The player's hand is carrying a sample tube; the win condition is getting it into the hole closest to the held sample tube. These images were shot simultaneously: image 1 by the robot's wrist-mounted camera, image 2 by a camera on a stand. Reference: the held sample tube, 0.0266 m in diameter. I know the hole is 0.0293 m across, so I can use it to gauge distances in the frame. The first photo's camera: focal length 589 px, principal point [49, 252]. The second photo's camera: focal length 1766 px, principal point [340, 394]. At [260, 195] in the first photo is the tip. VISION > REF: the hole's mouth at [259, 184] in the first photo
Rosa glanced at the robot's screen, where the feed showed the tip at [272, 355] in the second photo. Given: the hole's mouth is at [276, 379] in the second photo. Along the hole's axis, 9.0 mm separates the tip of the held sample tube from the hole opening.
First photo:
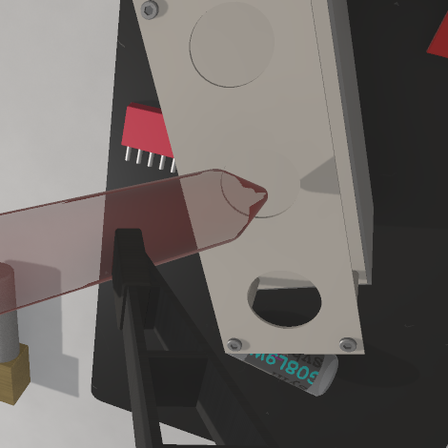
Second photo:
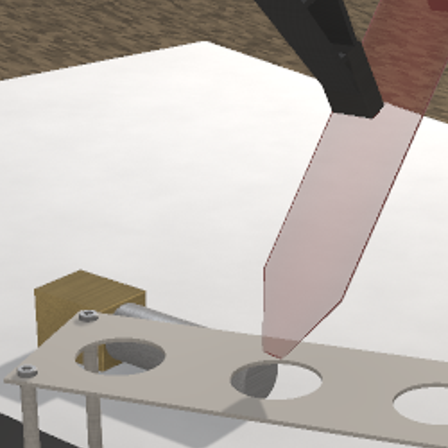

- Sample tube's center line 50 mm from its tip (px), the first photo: [164, 220]
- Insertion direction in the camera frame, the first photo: [0.43, -0.49, 0.76]
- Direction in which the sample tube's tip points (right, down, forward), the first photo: [0.82, -0.22, 0.53]
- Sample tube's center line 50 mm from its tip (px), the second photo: [336, 207]
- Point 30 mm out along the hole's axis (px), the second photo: [275, 291]
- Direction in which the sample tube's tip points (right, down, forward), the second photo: [-0.40, 0.91, 0.08]
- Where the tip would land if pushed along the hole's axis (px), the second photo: [272, 381]
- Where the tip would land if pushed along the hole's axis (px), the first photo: [264, 185]

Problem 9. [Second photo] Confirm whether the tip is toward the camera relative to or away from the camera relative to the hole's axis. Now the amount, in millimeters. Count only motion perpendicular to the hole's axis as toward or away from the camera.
Toward, 1 mm

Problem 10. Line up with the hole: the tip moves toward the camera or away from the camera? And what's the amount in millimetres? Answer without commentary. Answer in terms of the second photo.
Away, 1 mm

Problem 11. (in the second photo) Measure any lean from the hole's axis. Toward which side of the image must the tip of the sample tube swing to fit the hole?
Right

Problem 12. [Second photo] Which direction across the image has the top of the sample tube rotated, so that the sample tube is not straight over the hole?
Right

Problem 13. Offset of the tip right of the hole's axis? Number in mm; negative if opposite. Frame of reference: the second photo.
-1

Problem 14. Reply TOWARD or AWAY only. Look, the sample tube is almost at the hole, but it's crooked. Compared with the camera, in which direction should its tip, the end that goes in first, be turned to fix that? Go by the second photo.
AWAY

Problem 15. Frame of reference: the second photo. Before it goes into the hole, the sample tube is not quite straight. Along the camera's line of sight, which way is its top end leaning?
Away from the camera

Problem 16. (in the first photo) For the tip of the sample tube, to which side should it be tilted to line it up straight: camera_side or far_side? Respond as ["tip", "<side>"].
["tip", "camera_side"]

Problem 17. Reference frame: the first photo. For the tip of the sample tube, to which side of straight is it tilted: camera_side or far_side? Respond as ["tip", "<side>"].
["tip", "far_side"]
